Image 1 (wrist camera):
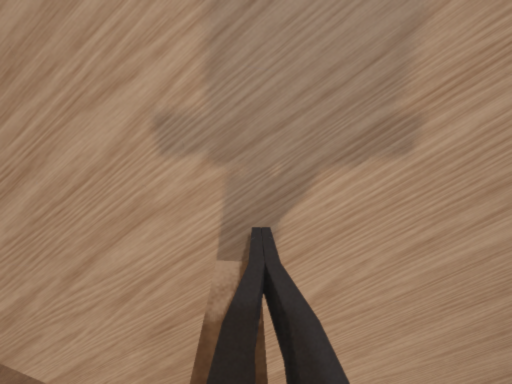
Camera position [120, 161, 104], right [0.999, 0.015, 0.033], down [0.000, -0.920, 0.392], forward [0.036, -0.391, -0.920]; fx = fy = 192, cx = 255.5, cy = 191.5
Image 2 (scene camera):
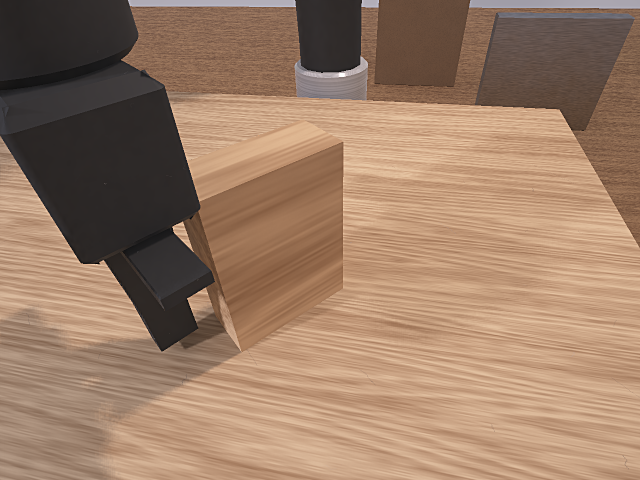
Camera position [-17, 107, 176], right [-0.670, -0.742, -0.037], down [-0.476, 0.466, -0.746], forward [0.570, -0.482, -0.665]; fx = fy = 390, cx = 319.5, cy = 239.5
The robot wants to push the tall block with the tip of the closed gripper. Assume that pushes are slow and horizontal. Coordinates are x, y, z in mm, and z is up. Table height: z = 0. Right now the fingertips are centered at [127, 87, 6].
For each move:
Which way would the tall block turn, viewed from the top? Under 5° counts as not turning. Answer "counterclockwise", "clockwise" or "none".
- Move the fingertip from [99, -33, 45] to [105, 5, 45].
none
